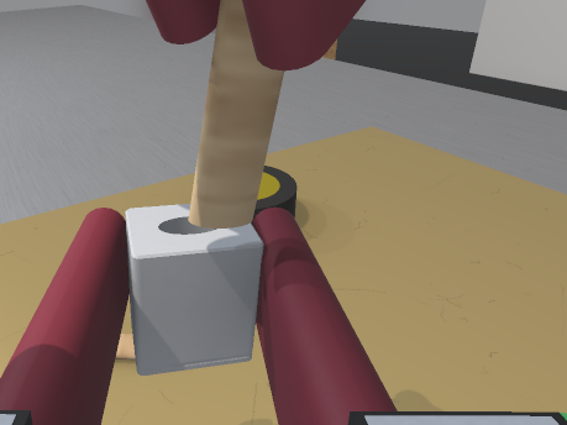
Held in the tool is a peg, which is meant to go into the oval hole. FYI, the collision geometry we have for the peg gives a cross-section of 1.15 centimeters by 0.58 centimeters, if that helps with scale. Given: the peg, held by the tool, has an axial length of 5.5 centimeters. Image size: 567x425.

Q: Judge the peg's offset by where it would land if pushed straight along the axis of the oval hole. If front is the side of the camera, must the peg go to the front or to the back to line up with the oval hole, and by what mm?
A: To the back, 7.3 mm.
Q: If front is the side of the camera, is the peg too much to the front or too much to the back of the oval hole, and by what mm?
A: Too much to the front, 7.3 mm.
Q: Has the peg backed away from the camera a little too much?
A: No
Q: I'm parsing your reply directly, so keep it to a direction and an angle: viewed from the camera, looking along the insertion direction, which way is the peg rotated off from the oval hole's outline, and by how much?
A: counterclockwise 9°
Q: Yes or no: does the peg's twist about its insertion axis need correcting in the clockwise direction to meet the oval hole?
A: Yes
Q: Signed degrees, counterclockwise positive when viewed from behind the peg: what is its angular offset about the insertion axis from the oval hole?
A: +9
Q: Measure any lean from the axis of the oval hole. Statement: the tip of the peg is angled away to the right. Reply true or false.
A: false
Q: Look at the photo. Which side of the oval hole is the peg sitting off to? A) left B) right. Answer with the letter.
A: B
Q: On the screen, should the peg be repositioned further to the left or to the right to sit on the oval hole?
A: It should be repositioned further to the left.
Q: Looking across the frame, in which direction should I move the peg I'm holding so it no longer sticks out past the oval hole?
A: To the left.
